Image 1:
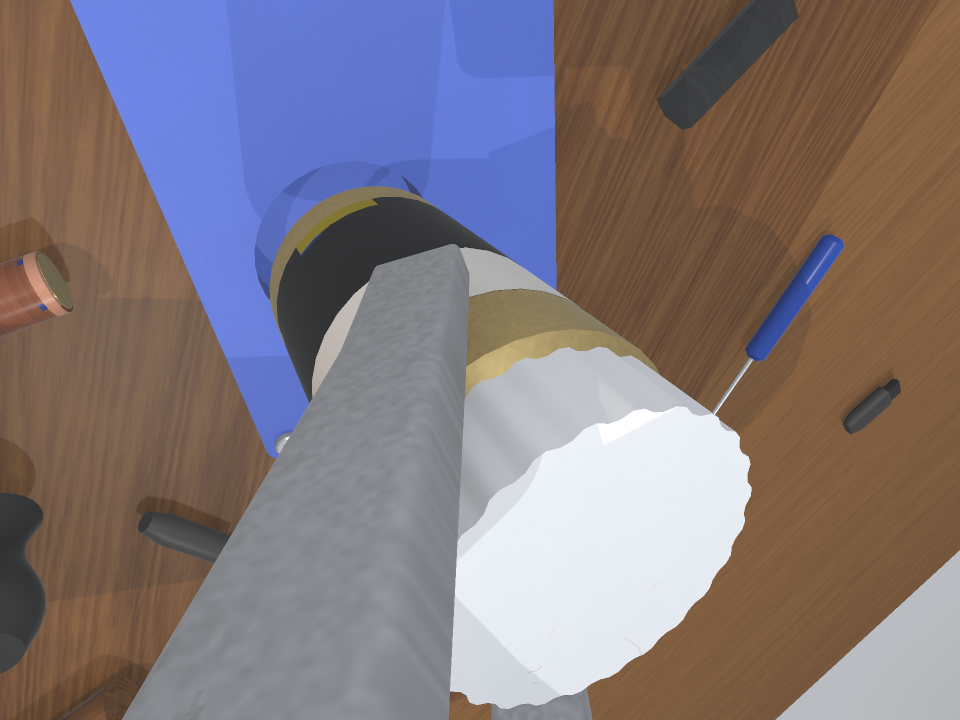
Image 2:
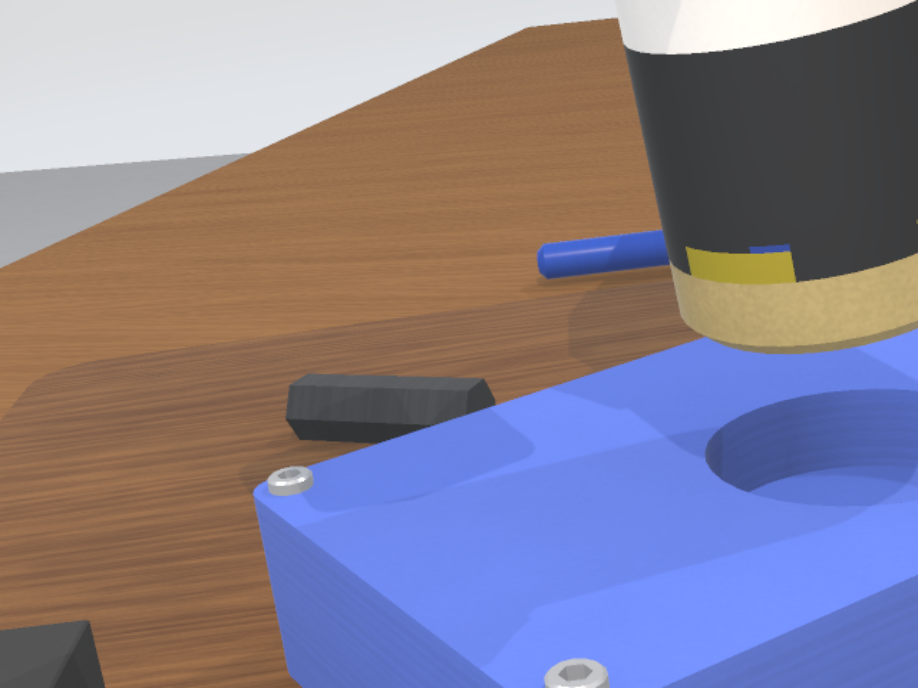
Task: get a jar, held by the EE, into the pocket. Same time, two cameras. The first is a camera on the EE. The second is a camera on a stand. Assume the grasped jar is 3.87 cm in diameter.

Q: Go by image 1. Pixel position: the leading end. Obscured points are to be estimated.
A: (370, 283)
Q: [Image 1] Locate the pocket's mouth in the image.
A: (350, 252)
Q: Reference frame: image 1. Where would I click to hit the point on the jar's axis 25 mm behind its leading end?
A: (414, 337)
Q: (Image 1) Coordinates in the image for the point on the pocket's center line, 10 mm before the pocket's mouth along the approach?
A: (364, 272)
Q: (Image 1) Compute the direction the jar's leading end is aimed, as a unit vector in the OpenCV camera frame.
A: [-0.42, -0.45, 0.79]
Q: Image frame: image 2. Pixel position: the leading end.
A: (831, 296)
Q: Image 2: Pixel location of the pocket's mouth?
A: (858, 442)
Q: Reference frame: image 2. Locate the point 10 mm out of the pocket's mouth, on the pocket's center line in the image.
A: (853, 373)
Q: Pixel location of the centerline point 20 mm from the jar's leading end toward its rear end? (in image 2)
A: (806, 148)
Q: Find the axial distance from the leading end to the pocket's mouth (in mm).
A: 22.1
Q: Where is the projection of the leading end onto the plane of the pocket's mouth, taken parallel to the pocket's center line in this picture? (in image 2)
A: (843, 455)
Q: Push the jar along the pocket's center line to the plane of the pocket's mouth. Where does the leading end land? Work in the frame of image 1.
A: (338, 238)
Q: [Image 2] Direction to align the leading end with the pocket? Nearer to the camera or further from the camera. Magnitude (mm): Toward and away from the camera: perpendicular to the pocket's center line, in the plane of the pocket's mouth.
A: 4.1 mm further
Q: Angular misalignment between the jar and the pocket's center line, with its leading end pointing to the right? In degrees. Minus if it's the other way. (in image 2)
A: +5
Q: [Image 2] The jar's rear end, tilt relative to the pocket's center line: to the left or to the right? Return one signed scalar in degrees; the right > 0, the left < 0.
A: -5
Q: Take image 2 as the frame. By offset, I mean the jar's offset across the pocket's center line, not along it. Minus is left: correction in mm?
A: 2.1 mm
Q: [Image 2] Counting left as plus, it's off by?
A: 2.1 mm
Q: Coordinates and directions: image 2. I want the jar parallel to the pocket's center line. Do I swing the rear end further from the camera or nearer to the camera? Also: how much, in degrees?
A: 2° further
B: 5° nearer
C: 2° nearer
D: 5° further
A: D
